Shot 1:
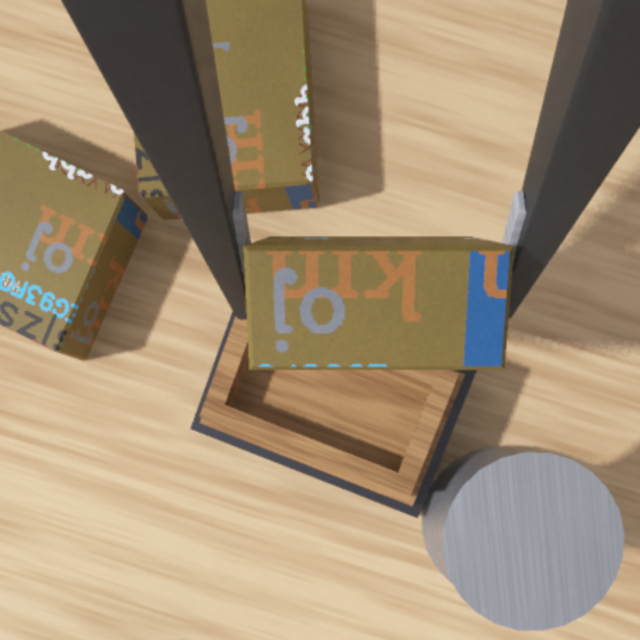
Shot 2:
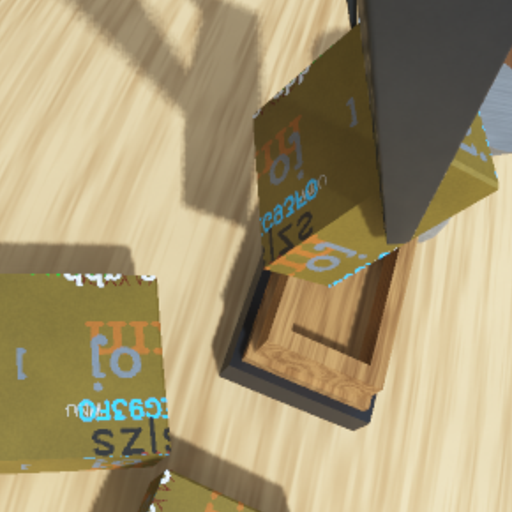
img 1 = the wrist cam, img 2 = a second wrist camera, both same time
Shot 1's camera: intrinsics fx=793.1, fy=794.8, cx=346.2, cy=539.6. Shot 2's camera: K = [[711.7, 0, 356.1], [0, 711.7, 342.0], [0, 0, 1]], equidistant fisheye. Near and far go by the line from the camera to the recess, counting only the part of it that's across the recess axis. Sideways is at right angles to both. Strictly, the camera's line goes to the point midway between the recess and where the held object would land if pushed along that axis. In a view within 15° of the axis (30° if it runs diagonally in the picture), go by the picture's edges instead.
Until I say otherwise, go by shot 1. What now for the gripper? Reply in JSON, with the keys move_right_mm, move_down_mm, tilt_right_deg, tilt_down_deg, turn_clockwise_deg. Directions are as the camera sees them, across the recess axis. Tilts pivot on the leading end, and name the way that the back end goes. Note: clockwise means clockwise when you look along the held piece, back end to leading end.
{"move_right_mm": -11.4, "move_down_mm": 25.0, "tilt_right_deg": -3, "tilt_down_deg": -17, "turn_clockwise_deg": 21}
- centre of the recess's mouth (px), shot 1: [327, 395]
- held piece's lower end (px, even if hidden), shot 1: [369, 283]
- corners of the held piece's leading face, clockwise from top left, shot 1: [275, 239], [465, 239], [460, 324], [277, 324]
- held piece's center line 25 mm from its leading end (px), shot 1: [372, 293]
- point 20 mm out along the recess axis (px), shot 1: [320, 388]
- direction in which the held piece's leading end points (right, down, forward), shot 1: [0.00, -0.38, 0.92]
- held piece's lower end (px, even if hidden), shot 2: [288, 199]
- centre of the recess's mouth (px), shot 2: [352, 272]
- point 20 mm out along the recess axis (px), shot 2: [386, 242]
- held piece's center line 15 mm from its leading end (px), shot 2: [326, 171]
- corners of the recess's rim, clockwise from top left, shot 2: [336, 188], [405, 223], [370, 365], [291, 330]
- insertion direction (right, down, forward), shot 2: [-0.44, 0.32, 0.84]
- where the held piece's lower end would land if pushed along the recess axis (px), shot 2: [267, 227]
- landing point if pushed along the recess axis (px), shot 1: [371, 296]

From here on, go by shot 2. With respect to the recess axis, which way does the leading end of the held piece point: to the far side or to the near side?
near side

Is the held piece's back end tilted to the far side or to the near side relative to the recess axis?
far side
